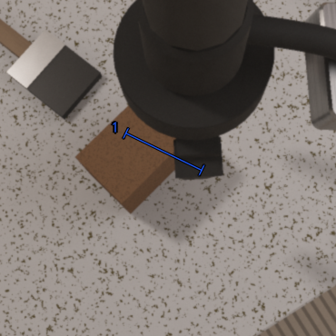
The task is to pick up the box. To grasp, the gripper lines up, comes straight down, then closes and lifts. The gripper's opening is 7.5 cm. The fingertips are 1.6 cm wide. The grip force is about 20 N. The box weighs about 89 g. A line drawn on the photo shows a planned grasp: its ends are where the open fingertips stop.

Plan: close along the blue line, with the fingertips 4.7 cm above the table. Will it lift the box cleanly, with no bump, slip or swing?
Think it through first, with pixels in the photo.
Open fingertips: [125, 133] and [201, 170]
Way in: a finger hits the box at [117, 131].
Answer: No.
